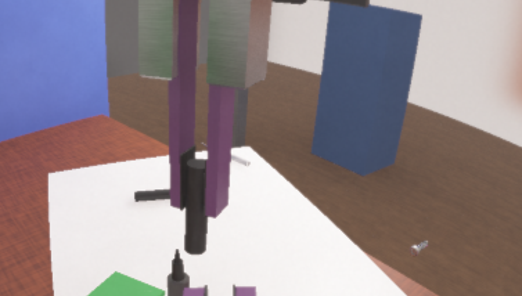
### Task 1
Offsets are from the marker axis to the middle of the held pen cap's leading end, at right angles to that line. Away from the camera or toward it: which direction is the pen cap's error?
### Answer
Toward the camera.
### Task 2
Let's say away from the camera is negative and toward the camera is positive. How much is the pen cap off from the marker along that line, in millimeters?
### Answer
+3.8 mm
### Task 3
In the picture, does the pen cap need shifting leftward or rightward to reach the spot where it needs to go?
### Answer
It needs shifting leftward.
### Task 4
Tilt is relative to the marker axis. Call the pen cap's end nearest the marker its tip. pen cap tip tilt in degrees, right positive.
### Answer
-2
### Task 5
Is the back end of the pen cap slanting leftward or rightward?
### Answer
It slants rightward.
